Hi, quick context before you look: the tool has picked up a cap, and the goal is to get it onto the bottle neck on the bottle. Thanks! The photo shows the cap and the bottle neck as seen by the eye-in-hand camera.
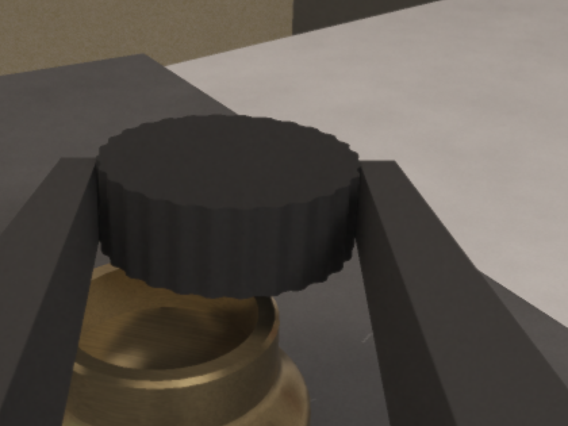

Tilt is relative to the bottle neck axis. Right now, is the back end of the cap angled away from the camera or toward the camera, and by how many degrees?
Away from the camera, 3 degrees
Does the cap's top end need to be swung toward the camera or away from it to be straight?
The top end needs to be swung toward the camera.
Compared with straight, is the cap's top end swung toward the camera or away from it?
The top end is swung away from the camera.
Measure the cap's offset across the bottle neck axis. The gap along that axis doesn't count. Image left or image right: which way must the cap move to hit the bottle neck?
Image left
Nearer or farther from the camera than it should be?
farther
